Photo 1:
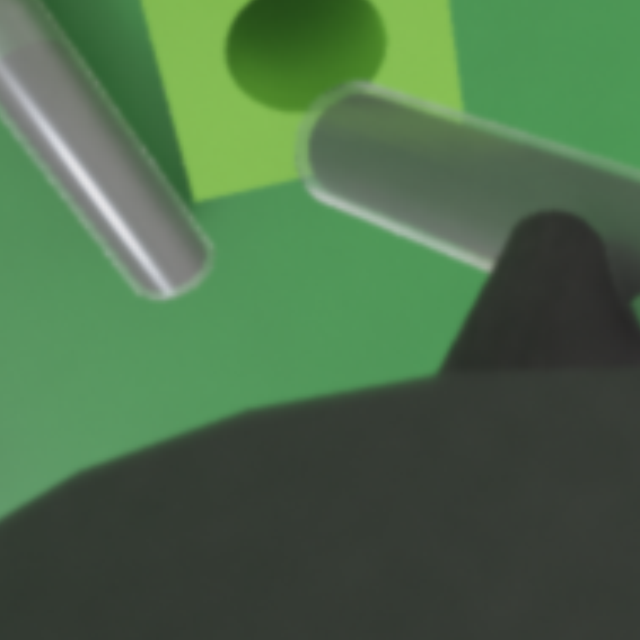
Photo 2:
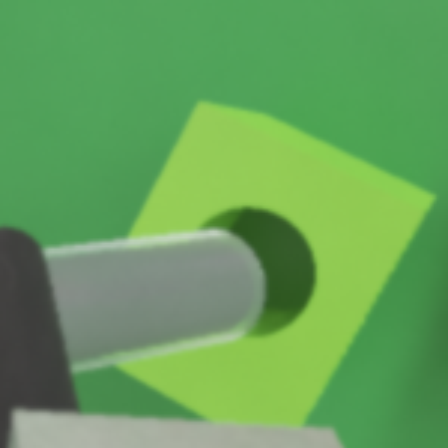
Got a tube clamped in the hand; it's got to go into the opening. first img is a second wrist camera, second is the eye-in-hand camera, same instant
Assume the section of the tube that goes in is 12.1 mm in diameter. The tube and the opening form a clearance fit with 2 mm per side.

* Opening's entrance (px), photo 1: (307, 47)
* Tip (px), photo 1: (348, 142)
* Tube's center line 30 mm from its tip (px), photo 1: (547, 216)
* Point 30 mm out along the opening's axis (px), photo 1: (375, 207)
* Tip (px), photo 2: (221, 285)
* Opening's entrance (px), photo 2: (247, 272)
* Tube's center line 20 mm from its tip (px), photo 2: (100, 304)
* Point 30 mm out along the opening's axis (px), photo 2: (202, 296)
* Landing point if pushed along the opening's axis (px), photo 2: (247, 271)
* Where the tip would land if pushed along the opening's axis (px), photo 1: (308, 48)
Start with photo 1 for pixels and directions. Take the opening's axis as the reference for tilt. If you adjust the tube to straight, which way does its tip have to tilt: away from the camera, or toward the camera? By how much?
Toward the camera, 10 degrees
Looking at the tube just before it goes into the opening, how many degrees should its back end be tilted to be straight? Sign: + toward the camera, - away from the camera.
-10°
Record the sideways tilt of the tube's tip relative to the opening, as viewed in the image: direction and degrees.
Left, 24°
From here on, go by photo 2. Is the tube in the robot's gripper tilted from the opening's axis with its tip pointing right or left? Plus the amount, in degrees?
Right, 26°
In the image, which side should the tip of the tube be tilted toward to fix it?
Left
